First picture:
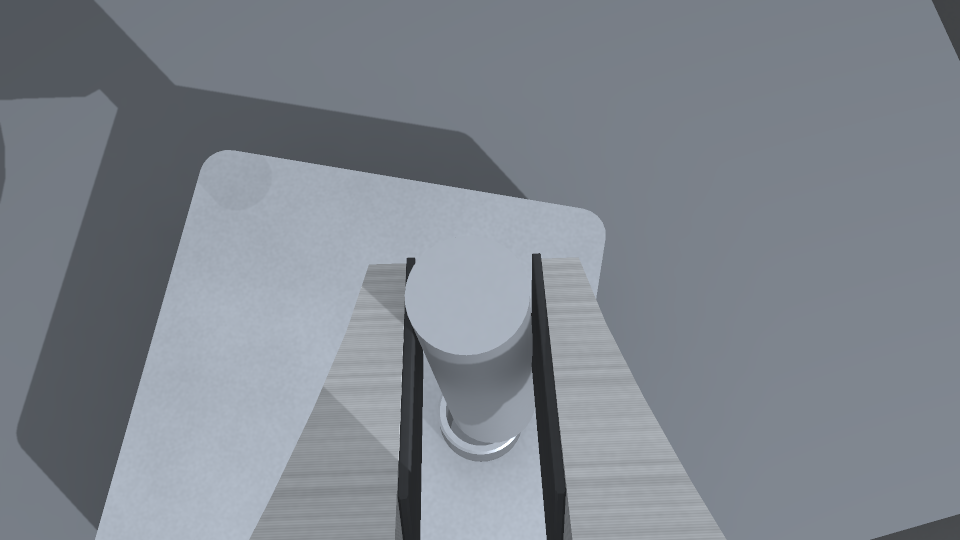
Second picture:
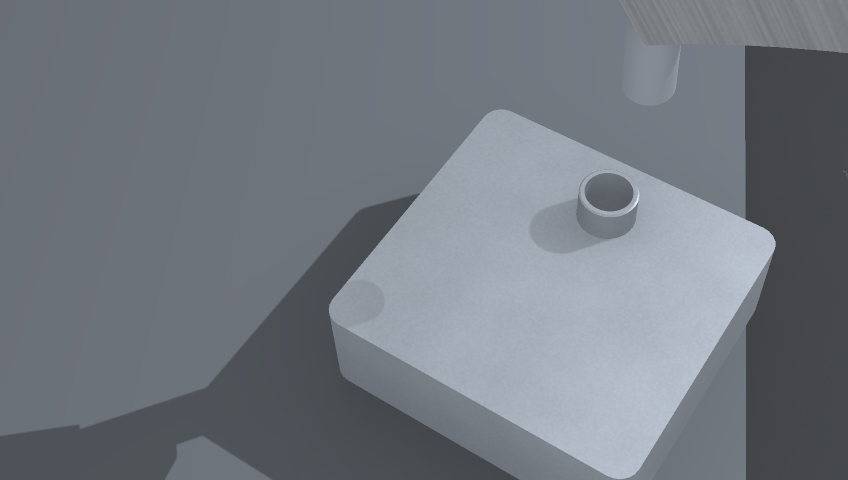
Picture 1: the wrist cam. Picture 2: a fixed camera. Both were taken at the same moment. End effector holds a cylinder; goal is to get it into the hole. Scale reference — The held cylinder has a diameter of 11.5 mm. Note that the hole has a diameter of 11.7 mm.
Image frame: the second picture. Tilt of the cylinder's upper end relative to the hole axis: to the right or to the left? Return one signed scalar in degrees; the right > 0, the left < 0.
-2
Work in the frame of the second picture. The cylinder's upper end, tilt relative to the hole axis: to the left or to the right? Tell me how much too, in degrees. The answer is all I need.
Left, 2°
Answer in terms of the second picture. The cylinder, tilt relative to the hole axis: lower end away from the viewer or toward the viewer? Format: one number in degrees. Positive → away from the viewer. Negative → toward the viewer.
3
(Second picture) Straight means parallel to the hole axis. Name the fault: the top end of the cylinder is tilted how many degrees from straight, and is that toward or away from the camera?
3 degrees toward the camera
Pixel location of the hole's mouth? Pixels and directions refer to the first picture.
(480, 410)
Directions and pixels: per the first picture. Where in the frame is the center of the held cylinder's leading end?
(492, 399)
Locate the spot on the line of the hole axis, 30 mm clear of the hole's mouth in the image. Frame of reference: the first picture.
(478, 372)
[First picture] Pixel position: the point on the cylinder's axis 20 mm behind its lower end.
(483, 361)
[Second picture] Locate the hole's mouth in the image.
(609, 192)
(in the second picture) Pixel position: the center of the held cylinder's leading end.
(648, 85)
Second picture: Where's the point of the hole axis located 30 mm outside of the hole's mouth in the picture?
(619, 108)
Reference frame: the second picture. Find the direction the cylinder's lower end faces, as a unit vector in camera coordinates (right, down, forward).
[0.09, 0.55, 0.83]
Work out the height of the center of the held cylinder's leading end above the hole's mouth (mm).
37.7 mm
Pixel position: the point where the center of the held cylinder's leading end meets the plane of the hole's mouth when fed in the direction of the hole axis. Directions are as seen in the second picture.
(632, 192)
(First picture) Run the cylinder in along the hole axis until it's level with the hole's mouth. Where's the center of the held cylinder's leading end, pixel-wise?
(491, 442)
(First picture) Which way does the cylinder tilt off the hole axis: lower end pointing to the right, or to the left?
Right
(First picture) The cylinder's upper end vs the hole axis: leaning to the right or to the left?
Left
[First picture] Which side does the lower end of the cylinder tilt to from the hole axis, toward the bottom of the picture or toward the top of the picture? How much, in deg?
Down, 1°
